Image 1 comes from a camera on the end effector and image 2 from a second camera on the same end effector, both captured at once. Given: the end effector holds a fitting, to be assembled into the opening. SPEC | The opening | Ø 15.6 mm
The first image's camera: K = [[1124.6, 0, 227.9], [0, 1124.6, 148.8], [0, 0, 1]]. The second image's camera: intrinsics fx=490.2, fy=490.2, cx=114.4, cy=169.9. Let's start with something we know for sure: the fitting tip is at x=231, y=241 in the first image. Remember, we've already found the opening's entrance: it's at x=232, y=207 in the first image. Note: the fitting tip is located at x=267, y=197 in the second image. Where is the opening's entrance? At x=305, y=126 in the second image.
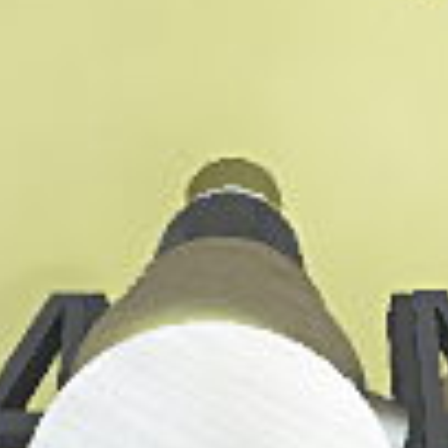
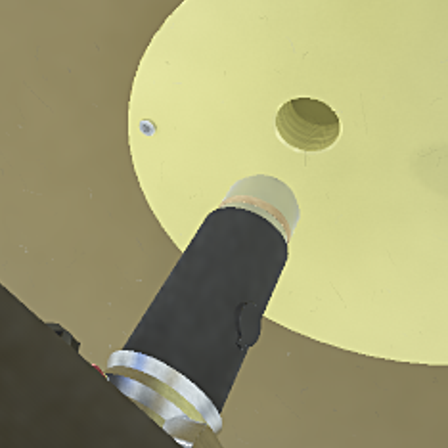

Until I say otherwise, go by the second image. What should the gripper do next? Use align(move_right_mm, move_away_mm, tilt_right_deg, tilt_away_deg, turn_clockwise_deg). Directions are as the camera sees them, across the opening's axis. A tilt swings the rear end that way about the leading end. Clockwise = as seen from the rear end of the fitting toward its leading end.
align(0.1, -0.2, 0, 0, 0)
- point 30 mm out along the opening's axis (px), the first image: x=231, y=243
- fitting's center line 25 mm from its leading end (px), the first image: x=227, y=284
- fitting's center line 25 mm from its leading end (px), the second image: x=222, y=282
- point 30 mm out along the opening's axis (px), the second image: x=267, y=198
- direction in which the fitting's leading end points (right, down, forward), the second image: [0.52, -0.57, 0.63]
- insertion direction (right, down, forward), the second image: [0.52, -0.57, 0.64]
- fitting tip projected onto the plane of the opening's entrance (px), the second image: x=305, y=126
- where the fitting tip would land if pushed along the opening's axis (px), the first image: x=232, y=205
